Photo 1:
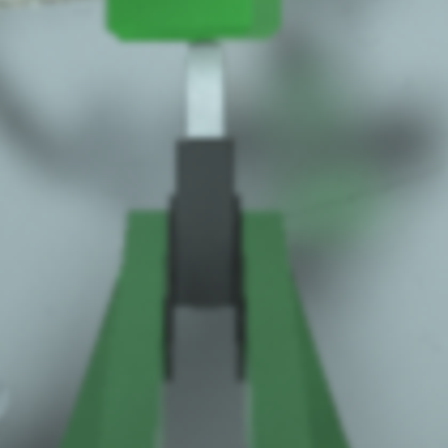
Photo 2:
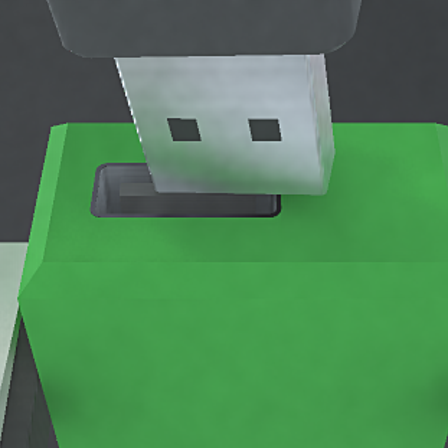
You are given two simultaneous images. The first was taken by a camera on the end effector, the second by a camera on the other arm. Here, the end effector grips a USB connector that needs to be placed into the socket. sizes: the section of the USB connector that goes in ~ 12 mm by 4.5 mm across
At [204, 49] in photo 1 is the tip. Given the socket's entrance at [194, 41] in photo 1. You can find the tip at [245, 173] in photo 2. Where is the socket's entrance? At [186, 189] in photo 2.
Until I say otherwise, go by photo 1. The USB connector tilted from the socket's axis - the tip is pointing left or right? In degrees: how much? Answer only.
right, 2 degrees

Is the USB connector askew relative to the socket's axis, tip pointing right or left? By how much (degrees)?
right, 2 degrees

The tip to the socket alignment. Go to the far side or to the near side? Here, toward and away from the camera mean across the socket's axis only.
near side

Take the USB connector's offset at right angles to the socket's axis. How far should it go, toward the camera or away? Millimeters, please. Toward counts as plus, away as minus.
+3.9 mm

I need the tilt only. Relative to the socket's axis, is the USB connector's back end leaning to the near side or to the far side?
near side

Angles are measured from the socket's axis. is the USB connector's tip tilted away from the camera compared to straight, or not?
yes

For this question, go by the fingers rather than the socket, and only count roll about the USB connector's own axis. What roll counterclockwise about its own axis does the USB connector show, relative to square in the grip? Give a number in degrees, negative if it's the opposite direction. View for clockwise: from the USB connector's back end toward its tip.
0

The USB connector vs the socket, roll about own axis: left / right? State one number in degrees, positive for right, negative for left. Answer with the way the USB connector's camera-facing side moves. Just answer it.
11

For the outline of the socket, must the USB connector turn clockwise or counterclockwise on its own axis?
counterclockwise
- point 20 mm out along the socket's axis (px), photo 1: [199, 197]
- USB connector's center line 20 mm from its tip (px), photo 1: [204, 202]
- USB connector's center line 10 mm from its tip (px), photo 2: [219, 50]
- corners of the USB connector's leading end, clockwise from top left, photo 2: [170, 150], [335, 152], [326, 197], [154, 194]
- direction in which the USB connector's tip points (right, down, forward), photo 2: [0.15, 0.62, 0.77]
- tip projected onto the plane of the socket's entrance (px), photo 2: [245, 184]
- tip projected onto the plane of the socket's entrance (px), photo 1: [204, 41]

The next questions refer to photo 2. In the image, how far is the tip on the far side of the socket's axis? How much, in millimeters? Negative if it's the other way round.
0.3
